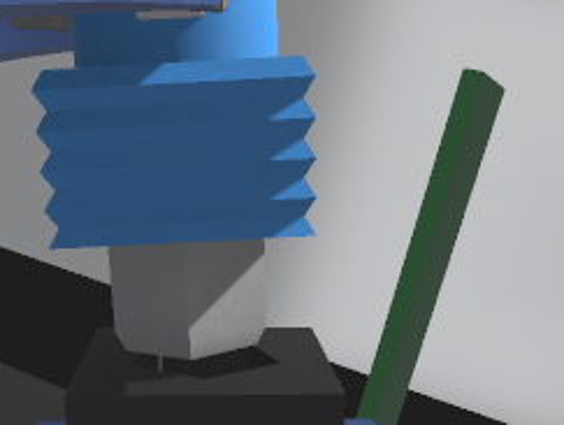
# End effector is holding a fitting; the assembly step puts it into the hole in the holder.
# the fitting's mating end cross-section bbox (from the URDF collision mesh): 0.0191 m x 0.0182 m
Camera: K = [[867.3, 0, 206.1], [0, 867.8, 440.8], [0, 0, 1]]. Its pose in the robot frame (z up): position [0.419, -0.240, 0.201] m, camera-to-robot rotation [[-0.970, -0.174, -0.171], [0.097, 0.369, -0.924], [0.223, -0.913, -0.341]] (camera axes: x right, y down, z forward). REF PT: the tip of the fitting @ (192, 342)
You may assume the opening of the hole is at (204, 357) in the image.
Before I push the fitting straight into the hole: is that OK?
No. Tilt the fitting's rear end 2° right, pivoting on its tip. Shift the fitting 1.7 mm right and 0.8 mm farther from the camera. Then slide it straight in.
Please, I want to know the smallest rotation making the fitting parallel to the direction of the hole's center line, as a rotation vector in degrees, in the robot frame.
[0, -2, 0]
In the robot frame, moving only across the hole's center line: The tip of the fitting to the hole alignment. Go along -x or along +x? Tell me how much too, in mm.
1.7 mm -x
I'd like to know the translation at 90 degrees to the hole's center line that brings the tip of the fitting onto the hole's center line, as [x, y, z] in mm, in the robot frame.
[-1.7, -0.6, 0.4]
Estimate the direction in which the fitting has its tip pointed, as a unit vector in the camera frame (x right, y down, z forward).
[0.05, 0.94, 0.35]
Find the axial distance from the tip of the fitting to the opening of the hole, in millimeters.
2.2
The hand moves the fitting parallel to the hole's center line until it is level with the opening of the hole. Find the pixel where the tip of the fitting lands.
(192, 358)
